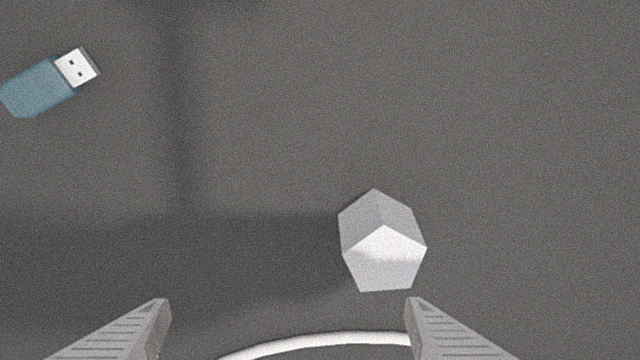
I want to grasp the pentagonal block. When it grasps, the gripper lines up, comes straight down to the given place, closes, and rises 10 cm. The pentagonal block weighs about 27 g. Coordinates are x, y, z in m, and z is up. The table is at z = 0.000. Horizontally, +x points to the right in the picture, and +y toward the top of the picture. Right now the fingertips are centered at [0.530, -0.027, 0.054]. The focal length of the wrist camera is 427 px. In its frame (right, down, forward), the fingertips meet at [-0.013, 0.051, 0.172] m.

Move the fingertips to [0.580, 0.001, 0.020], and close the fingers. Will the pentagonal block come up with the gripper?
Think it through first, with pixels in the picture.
Open fingertips: [298, 203] and [508, 203]
Their height above the table: 0.020 m
Way in: clear.
The fingers overlap it by 0.014 m from their tips.
They meet a corner or a slope.
That's too steep for friction to hold.
Answer: No
